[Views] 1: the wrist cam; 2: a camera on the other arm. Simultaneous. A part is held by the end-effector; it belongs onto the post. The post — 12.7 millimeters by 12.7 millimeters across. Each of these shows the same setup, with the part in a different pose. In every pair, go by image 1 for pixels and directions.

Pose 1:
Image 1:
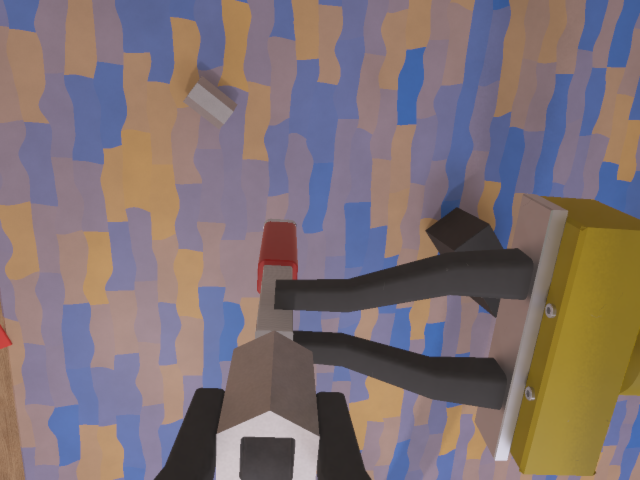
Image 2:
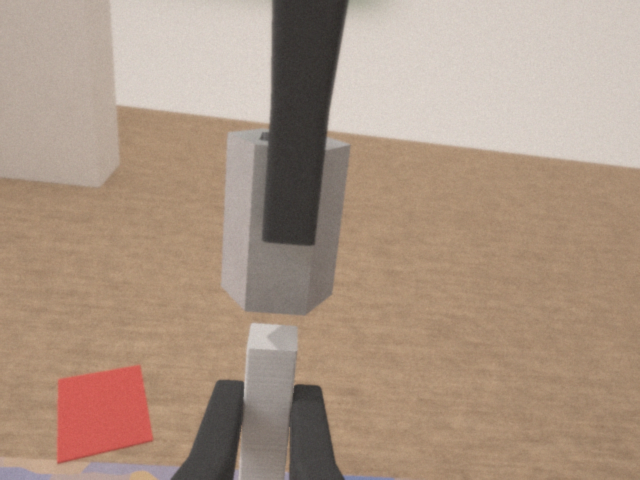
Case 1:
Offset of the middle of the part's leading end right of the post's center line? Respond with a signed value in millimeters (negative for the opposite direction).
0.0

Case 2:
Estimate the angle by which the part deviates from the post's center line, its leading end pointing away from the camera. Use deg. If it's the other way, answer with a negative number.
0

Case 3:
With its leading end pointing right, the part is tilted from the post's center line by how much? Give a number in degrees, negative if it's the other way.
0

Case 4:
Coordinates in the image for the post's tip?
(273, 347)

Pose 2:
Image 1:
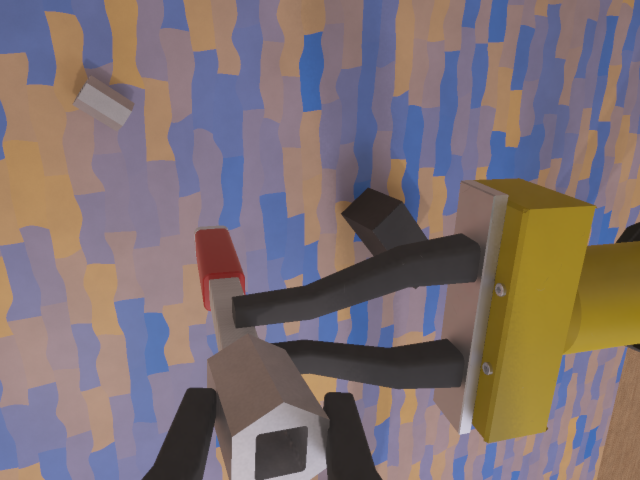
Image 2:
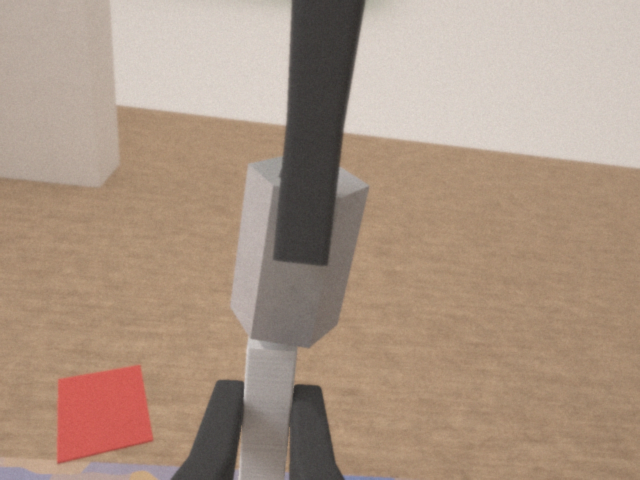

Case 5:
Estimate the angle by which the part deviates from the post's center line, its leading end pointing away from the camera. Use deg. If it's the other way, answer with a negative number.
3

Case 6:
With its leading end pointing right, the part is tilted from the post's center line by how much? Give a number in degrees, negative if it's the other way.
-5

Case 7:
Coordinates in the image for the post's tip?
(244, 369)

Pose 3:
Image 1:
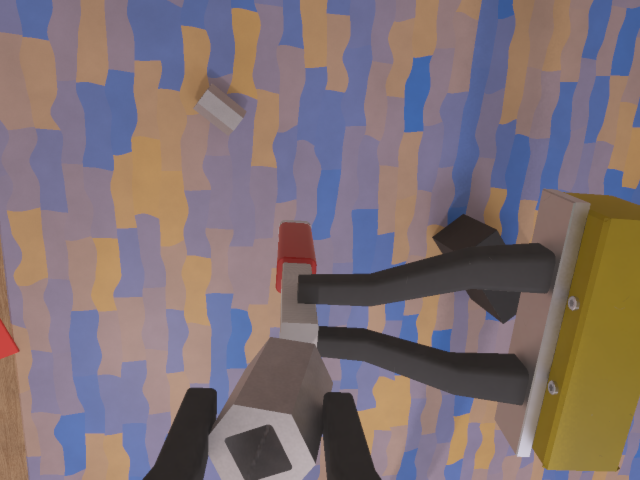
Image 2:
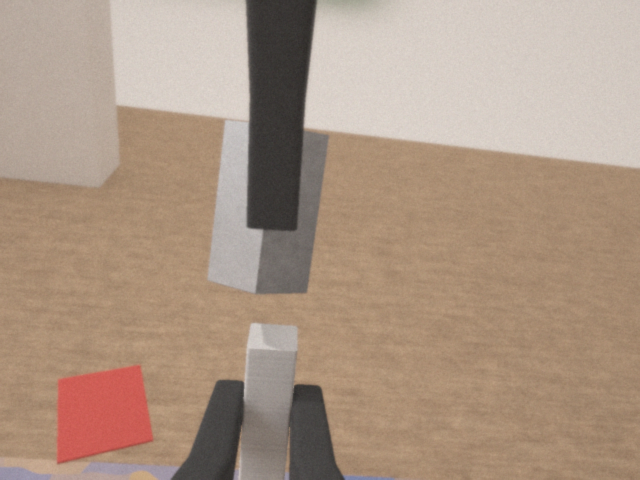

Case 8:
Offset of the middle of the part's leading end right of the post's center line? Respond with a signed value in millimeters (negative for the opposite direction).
-3.3

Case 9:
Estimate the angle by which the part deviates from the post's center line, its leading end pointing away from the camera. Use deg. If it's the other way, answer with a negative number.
4

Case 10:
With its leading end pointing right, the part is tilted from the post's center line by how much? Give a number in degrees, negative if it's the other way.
11

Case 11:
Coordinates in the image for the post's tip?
(298, 340)

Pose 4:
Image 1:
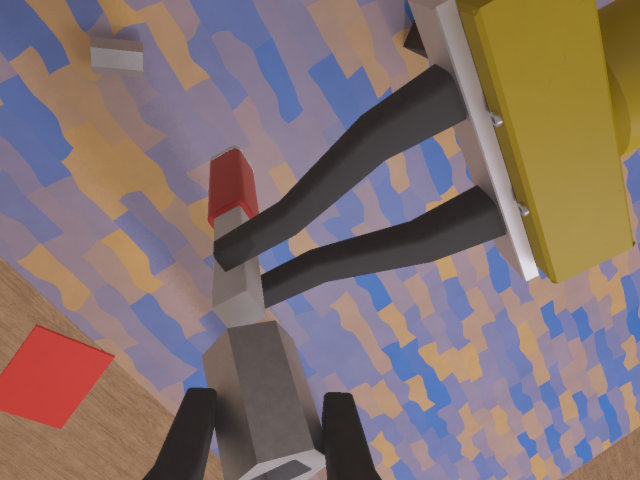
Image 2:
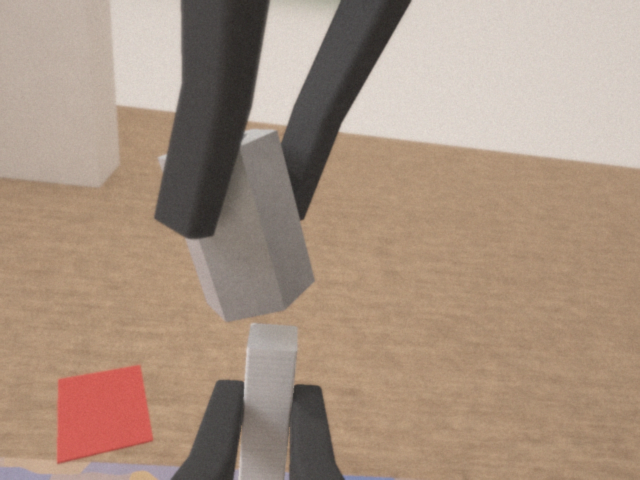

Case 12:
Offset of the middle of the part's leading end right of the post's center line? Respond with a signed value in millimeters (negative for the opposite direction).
2.2

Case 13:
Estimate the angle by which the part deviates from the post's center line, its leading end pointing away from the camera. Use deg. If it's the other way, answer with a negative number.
-16

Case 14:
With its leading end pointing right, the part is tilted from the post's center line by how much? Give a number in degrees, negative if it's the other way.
-9

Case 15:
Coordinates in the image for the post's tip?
(239, 312)

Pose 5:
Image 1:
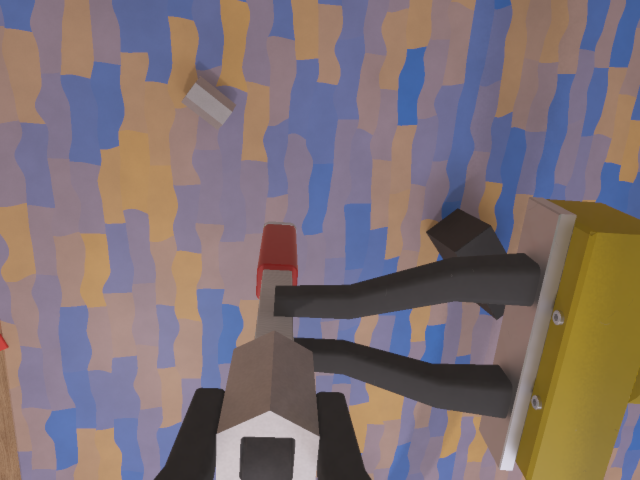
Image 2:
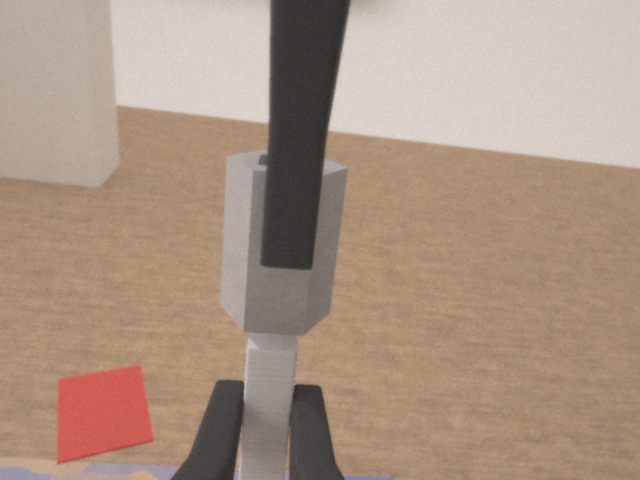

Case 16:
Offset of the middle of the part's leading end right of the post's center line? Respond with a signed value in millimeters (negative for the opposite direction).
0.0

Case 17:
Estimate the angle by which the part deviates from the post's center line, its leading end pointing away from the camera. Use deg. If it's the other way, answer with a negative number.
0

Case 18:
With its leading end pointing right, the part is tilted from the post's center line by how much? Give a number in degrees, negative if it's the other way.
0

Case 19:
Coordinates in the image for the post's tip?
(273, 356)

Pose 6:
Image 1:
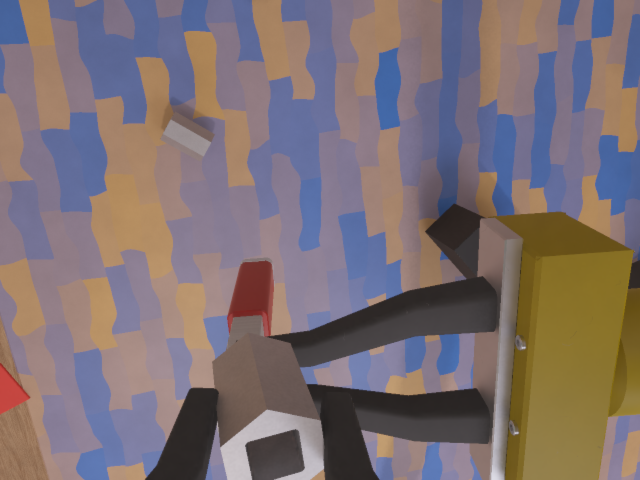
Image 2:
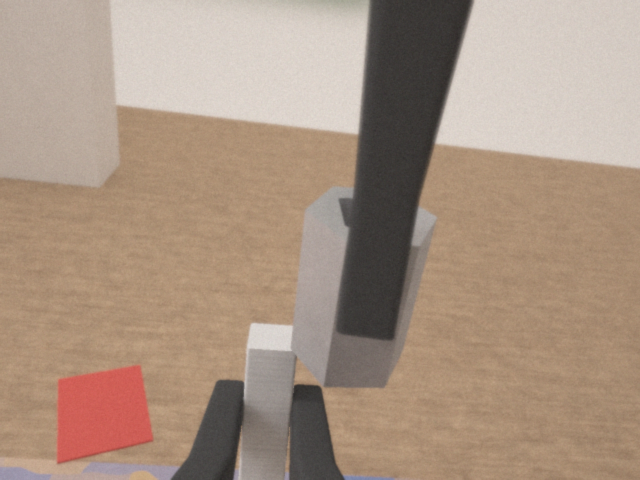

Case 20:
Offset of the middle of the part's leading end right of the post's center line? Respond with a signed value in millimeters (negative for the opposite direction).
4.3

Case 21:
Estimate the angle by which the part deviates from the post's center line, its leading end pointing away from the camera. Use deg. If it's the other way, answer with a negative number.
2

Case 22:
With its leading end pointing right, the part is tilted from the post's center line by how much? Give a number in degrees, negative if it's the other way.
-11

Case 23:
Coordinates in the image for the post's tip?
(235, 417)
